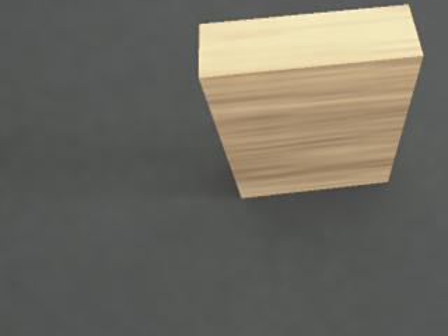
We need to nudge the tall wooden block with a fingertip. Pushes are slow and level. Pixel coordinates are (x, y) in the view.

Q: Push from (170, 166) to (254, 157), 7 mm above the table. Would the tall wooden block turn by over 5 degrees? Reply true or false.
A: false
